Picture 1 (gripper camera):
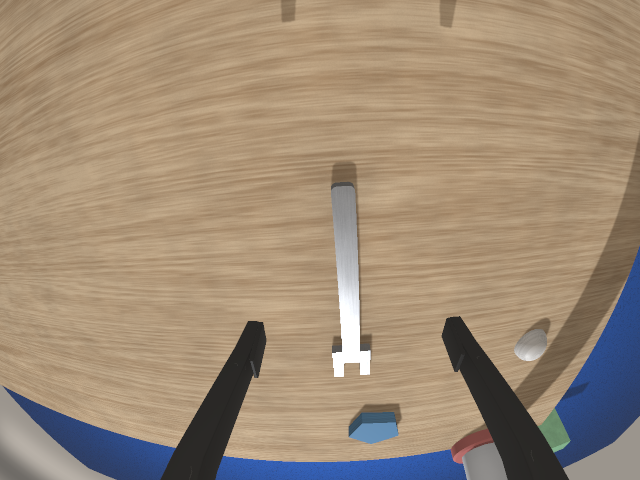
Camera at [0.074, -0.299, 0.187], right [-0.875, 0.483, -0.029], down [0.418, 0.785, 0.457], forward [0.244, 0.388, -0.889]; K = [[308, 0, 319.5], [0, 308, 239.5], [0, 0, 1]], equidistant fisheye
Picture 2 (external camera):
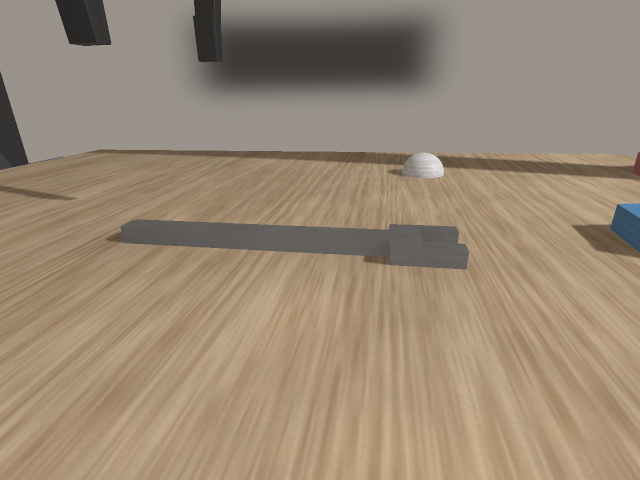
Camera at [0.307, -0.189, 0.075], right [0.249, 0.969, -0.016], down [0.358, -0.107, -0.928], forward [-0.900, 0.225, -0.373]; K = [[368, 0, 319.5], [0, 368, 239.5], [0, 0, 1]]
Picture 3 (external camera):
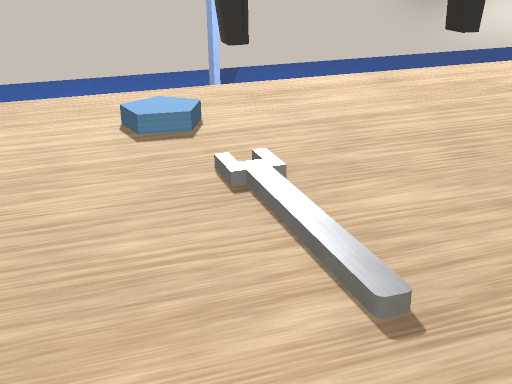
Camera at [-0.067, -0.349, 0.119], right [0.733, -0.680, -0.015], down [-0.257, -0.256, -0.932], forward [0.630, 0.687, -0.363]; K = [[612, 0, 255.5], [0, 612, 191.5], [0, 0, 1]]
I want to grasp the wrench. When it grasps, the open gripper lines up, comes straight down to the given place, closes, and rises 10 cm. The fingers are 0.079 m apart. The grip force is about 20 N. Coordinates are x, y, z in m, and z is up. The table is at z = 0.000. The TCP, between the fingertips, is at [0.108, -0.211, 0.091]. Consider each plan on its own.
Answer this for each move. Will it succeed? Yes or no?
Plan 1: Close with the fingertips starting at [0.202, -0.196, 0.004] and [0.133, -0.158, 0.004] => No
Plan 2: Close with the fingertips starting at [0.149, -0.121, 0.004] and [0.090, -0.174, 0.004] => No
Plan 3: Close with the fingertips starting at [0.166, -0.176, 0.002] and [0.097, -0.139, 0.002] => Yes
